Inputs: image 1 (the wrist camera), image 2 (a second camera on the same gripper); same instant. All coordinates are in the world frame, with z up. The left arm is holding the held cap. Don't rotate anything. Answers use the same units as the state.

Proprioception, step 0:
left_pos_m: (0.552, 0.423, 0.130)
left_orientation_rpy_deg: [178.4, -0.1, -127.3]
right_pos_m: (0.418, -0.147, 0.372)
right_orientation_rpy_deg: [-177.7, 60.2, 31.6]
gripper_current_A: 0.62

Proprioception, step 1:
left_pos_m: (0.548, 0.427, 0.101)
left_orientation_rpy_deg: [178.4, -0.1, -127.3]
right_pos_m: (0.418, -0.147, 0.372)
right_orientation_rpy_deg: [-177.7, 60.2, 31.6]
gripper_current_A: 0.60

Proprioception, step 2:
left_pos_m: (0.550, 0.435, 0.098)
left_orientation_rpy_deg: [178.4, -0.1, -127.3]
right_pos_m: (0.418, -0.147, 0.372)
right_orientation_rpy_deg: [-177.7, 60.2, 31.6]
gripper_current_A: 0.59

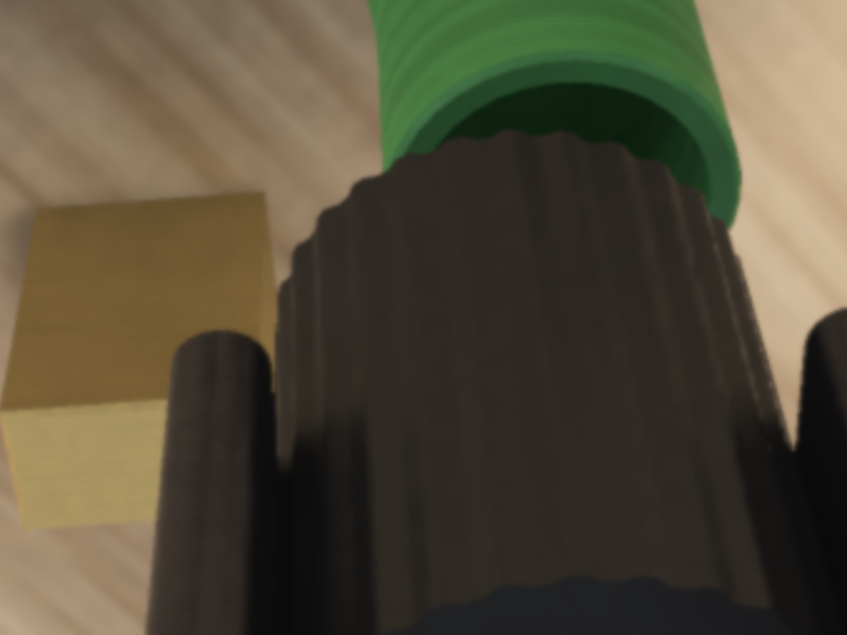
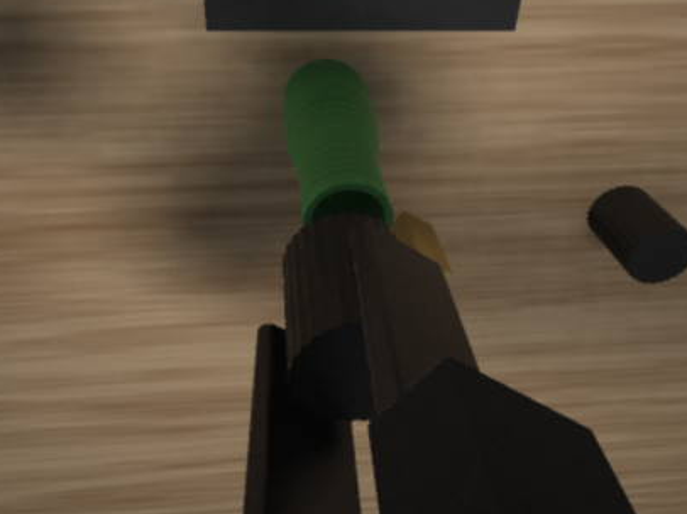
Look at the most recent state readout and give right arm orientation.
[-177.7, 60.2, 31.6]
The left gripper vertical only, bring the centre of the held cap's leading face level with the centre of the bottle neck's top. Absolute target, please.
(0.550, 0.435, 0.088)
